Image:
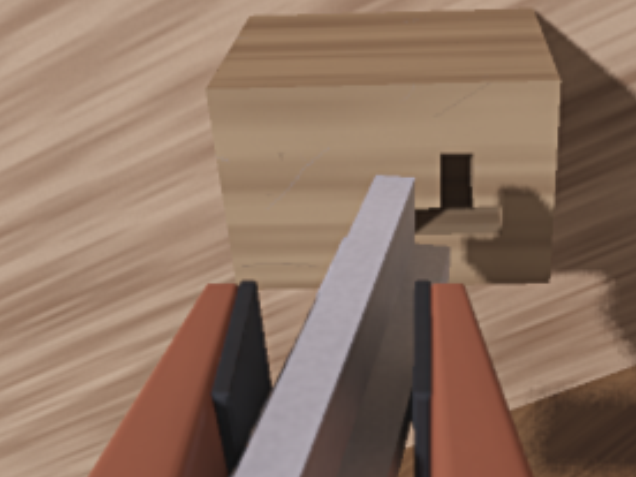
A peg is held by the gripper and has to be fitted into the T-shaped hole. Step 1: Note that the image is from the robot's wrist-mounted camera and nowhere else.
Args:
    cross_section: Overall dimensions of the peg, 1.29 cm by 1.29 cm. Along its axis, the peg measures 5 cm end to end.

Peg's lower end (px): [397, 223]
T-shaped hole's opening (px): [457, 194]
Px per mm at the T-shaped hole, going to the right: 6.9
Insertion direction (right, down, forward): [0.00, -0.50, 0.87]
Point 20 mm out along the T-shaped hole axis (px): [462, 267]
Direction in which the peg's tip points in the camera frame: [0.16, -0.51, 0.84]
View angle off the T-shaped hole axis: 27°
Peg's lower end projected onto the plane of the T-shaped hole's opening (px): [401, 143]
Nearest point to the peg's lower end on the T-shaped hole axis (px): [463, 281]
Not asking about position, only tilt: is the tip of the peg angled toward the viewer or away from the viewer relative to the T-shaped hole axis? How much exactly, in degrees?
Toward, 1°
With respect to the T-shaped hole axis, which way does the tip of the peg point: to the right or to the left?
Right
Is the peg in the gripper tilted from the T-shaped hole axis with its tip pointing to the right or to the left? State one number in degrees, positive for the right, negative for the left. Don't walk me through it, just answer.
9
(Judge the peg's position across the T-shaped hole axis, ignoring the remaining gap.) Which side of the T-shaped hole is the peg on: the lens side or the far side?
the lens side
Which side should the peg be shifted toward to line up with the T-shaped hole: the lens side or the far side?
the far side
